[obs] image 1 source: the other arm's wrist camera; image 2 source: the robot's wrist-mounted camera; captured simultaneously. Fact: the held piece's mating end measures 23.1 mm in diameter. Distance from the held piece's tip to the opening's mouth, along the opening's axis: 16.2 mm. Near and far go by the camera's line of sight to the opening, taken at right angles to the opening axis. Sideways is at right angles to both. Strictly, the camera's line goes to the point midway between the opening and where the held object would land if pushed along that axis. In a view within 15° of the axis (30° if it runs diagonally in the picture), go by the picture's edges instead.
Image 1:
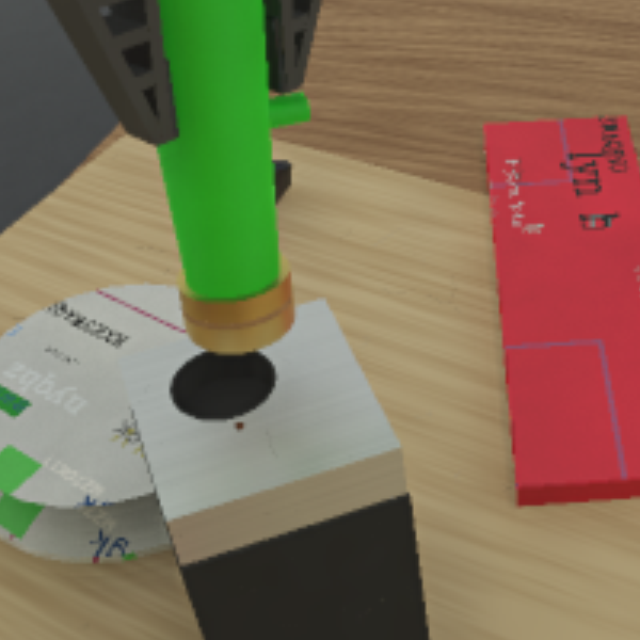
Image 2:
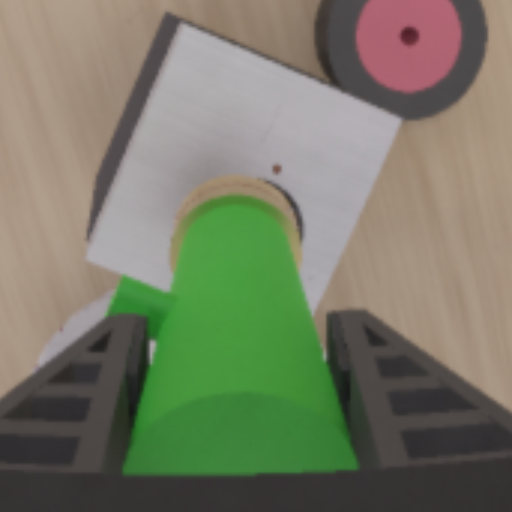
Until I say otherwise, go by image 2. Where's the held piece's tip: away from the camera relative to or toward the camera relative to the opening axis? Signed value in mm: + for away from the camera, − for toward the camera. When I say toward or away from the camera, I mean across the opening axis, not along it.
-6.4

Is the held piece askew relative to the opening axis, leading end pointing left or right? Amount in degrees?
Right, 8°

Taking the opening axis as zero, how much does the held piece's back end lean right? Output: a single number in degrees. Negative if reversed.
-8

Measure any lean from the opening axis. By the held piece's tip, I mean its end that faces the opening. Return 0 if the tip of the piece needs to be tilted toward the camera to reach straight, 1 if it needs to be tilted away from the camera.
1

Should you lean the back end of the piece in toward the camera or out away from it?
toward
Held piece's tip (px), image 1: (241,324)
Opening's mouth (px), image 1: (222,382)
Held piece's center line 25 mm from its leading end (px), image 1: (224,216)
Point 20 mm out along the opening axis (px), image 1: (206,311)
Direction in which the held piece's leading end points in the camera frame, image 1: [0.03, 0.86, 0.51]
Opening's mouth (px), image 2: (248,233)
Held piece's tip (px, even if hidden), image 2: (235,232)
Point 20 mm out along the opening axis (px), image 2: (262,262)
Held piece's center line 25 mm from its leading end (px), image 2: (236,288)
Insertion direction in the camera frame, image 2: [-0.10, -0.09, 0.99]
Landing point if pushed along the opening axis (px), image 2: (225,210)
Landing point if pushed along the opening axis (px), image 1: (253,382)
